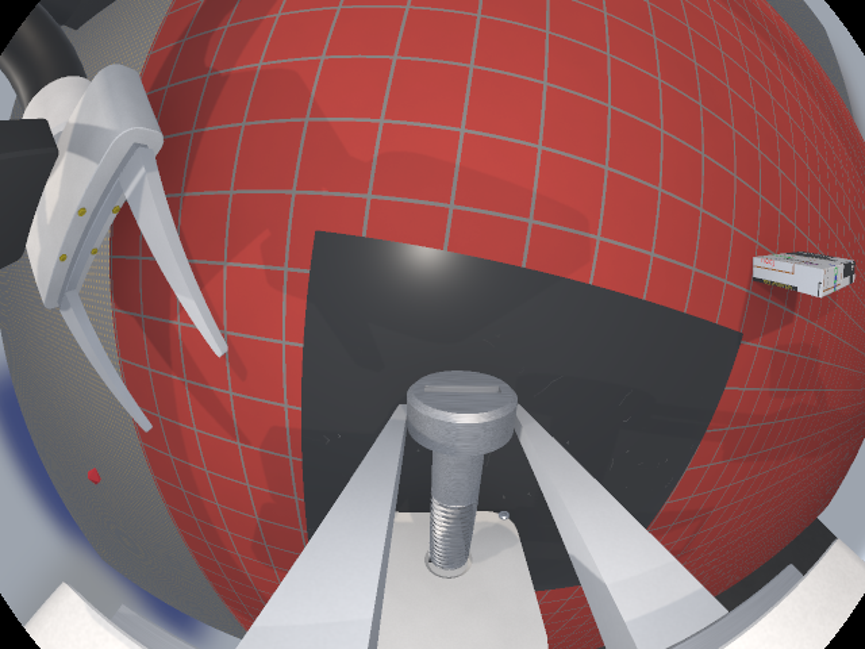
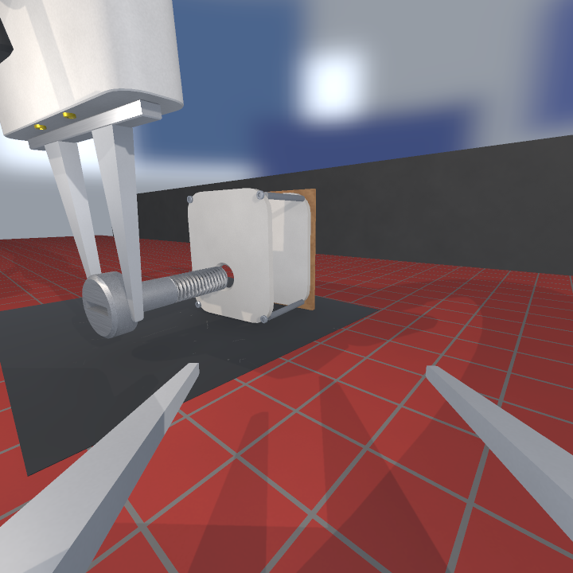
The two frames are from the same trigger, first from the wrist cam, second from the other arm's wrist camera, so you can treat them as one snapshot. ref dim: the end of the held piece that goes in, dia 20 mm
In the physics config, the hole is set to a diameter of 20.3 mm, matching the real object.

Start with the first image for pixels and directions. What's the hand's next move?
It's lined up and straight, so push it straight in.
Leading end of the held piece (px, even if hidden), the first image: (448, 555)
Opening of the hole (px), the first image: (448, 559)
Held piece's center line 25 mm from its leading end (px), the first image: (451, 526)
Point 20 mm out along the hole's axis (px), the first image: (450, 537)
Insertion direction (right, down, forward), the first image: [-0.01, 0.97, 0.25]
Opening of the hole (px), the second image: (223, 277)
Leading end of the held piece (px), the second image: (220, 277)
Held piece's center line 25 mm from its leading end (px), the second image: (195, 283)
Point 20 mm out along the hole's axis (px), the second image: (204, 281)
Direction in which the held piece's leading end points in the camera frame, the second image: [0.57, -0.20, 0.80]
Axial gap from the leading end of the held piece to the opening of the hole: 3.7 mm
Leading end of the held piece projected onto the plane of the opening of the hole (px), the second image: (223, 277)
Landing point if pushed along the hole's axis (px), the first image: (448, 559)

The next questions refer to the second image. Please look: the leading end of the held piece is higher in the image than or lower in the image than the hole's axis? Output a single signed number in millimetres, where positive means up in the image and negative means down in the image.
0.0
